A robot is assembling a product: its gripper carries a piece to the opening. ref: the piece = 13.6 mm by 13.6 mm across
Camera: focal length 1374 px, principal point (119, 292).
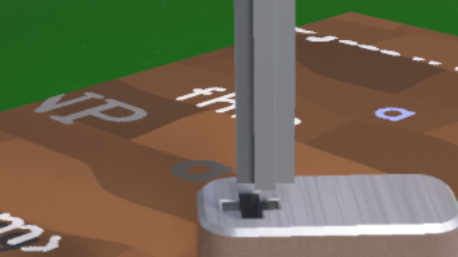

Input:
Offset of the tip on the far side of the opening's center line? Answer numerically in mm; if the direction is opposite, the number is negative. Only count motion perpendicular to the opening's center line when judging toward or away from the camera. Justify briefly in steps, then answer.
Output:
Tip at (265, 179), opening at (250, 204)
Gap along the axis ≈ 9.1 mm
Pushed straight in, it lands at (264, 214)
Its miss has a component of 9.3 px nearer to the camera
Scale that way ≈ 1.94 px/mm
Offset = 9.3 / 1.94 = 4.8 mm
Final answer: -4.8
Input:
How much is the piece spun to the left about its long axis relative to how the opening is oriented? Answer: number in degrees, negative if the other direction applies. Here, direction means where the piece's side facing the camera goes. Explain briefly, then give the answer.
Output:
Across its tip, its midline runs from (236, 179) to (294, 179)
Matched to the opening, that would run from (236, 181) to (294, 178)
So it's rolled about 6° to the left
Final answer: 6
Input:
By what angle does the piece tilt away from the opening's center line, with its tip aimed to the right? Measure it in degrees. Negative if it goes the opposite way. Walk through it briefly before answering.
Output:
Tip at (265, 179)
30 mm back along its center line: (265, 54)
If it were straight, that would be at (269, 59)
The difference has a component of 4.4 px to the left
At about 4.46 px/mm, that's 4.4 / 4.46 = 1.0 mm
Its back end leans asin(1.0 / 30) = 2° that way, so its tip points to the right
Final answer: 2
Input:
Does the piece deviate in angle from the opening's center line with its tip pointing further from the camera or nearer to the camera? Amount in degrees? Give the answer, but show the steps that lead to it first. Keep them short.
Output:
Tip at (265, 179)
30 mm back along its center line: (265, 54)
If it were straight, that would be at (269, 59)
The difference has a component of 5.7 px further from the camera
At about 1.65 px/mm, that's 5.7 / 1.65 = 3.5 mm
Its back end leans asin(3.5 / 30) = 7° that way, so its tip points nearer to the camera
Final answer: Nearer, 7°
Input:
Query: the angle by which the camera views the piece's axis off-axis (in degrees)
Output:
70°
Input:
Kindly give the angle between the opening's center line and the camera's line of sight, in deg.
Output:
62°
